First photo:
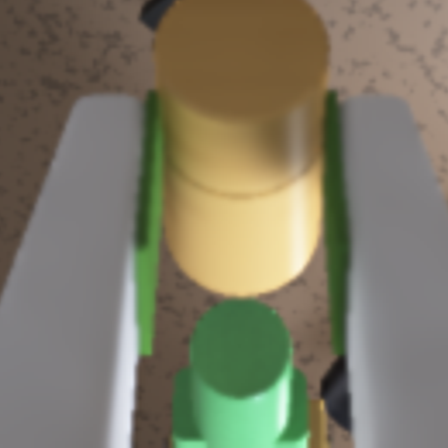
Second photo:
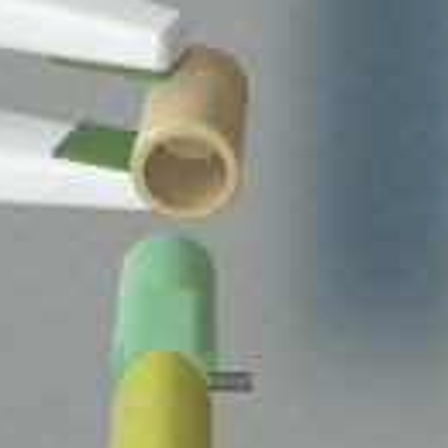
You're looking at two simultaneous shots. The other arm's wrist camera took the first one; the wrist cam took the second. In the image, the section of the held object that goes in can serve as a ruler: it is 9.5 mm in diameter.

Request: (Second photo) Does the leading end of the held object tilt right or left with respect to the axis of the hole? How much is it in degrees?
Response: 3.9° left
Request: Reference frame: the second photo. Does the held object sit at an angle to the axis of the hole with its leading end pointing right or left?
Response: left
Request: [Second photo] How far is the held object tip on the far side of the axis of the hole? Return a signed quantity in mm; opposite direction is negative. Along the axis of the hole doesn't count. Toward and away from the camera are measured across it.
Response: 0.1
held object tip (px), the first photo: (241, 347)
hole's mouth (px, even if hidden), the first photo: (241, 222)
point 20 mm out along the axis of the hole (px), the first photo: (241, 340)
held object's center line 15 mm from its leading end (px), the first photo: (240, 409)
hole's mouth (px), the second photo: (185, 173)
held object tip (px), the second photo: (168, 271)
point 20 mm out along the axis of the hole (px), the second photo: (169, 264)
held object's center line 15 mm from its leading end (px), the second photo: (164, 360)
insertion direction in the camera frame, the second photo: [0.06, -0.34, 0.94]
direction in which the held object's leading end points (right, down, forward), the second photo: [0.00, -0.35, 0.94]
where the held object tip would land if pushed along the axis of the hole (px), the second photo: (185, 174)
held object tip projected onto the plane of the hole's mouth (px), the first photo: (240, 222)
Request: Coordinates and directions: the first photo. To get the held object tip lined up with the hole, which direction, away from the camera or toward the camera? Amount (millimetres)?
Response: 0.0 mm
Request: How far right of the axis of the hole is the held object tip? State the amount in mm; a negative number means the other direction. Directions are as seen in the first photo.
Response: -0.1
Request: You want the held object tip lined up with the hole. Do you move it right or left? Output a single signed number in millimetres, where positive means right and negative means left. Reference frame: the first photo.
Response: 0.1
